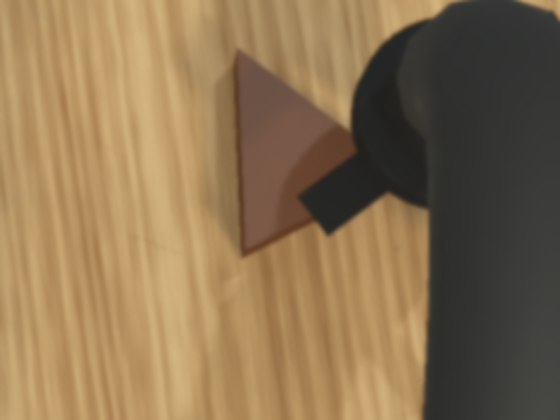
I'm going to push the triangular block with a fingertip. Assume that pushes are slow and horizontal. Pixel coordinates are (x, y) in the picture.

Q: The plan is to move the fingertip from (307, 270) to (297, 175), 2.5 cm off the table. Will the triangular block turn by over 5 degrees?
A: No
